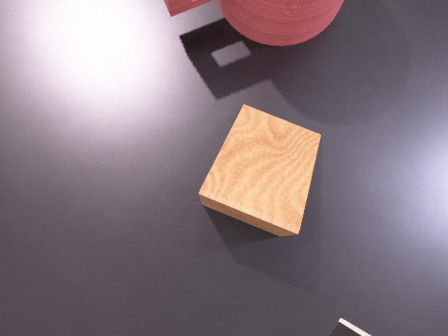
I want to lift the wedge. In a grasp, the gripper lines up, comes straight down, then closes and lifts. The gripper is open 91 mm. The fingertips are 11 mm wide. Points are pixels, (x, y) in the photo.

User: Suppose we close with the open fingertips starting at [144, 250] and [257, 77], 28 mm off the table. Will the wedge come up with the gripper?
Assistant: No
